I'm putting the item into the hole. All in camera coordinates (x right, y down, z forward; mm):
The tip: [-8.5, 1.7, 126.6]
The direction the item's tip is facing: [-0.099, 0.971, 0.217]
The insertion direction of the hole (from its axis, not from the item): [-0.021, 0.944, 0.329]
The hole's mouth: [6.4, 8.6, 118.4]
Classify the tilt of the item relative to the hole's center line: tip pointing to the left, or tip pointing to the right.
left

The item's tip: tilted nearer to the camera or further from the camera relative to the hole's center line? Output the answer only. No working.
nearer

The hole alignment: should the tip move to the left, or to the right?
right

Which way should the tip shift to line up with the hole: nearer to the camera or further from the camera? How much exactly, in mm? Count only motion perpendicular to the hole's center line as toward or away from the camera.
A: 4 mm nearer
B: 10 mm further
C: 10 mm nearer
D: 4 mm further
C
